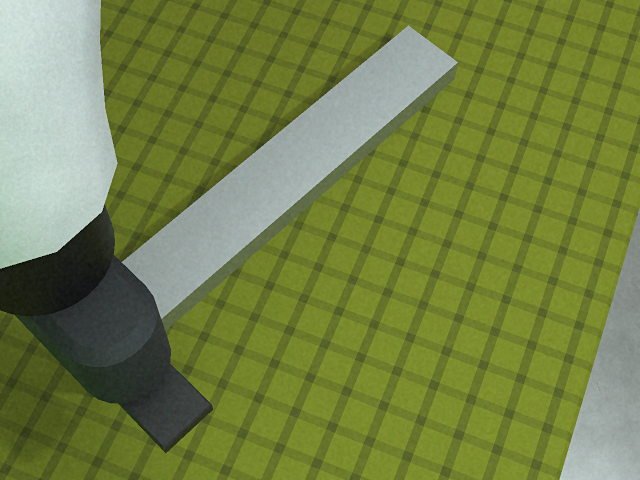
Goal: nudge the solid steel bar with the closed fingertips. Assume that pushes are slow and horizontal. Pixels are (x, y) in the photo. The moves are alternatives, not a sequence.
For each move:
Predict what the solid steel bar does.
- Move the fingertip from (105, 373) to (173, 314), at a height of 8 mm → It slides along with almost no turn.
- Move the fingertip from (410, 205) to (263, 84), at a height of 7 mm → It slides, and turns counterclockwise by about 40° (seen from above).
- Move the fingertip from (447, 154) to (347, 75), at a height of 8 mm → It slides, and turns counterclockwise by about 20° (seen from above).
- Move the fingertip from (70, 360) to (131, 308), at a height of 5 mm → It slides along with almost no turn.
